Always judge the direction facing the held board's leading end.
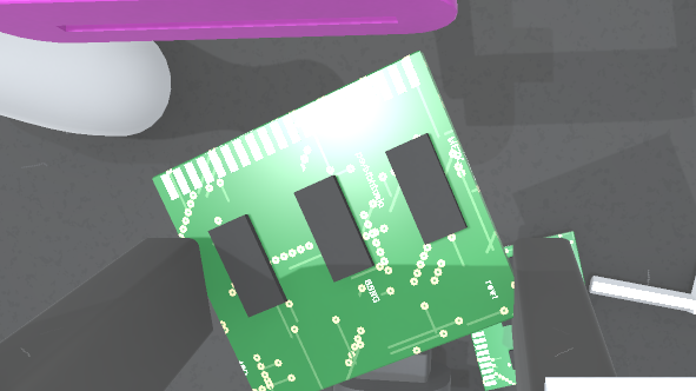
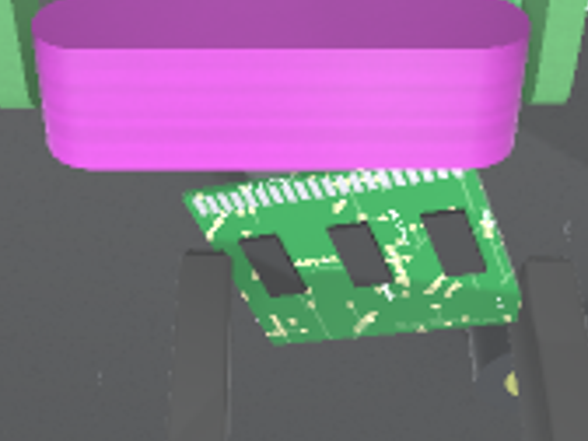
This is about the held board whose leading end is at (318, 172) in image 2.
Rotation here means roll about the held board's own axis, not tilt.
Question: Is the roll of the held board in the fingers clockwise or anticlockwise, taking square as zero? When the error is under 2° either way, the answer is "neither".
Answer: Clockwise

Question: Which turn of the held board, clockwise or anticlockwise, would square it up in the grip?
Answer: Anticlockwise
